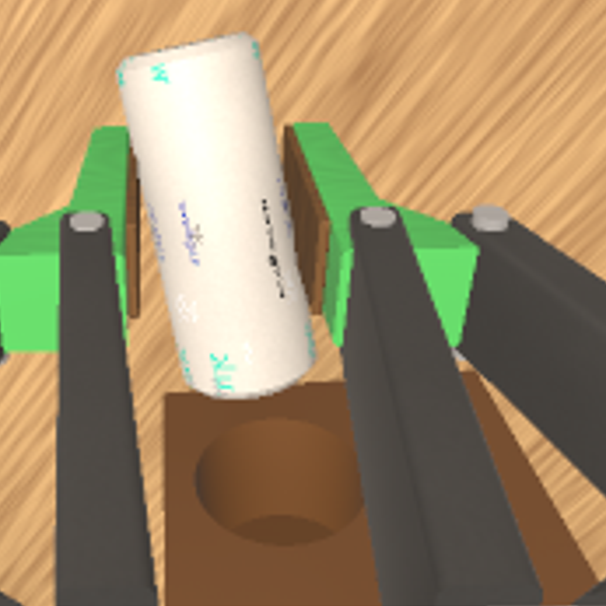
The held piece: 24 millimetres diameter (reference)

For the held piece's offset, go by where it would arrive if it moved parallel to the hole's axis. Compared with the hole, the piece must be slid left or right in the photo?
Right
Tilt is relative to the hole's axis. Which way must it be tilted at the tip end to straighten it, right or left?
left
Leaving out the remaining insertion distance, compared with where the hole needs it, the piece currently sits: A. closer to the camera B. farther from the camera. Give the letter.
B
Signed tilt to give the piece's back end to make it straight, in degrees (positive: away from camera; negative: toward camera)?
-13°
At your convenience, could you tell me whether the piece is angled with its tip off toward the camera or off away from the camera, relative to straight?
Toward
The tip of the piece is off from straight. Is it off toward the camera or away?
toward
